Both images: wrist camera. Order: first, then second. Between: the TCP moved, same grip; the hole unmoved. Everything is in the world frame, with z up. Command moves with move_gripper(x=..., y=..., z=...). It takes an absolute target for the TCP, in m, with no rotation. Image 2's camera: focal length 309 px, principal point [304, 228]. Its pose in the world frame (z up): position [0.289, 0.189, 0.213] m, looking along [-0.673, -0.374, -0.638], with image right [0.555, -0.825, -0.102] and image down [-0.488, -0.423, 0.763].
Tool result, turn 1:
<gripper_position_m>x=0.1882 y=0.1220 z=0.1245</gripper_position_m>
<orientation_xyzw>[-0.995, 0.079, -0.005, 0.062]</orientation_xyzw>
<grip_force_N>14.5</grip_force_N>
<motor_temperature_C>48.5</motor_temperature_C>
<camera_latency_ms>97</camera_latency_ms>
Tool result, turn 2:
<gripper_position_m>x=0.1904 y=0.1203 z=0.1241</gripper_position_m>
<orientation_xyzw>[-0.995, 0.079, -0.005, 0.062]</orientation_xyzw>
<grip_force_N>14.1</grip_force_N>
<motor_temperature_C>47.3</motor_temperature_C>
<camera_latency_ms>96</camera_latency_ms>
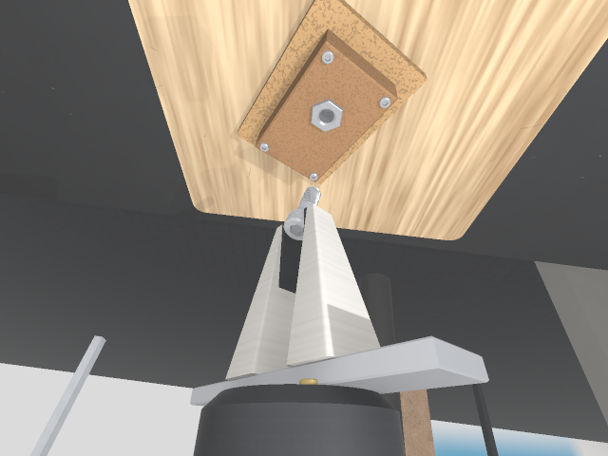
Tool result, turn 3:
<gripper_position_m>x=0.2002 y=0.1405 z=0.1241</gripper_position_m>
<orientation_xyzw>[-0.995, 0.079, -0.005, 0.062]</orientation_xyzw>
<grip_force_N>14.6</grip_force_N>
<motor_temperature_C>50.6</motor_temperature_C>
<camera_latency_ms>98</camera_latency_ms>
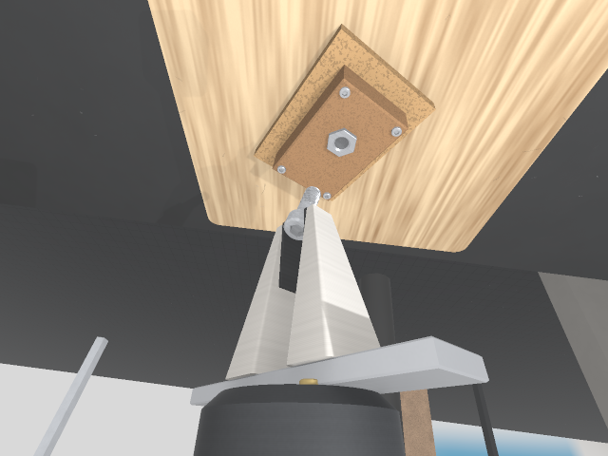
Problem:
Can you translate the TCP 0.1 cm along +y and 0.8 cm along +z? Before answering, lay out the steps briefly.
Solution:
Now at x=0.2002 y=0.1405 z=0.1241
Move by x=0.0000 y=0.0010 z=0.0080
x: 0.2002 + 0.0000 = 0.2002
y: 0.1405 + 0.0010 = 0.1415
z: 0.1241 + 0.0080 = 0.1321
So: move_gripper(x=0.2002, y=0.1415, z=0.1321)

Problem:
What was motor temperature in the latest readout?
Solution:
50.6 C
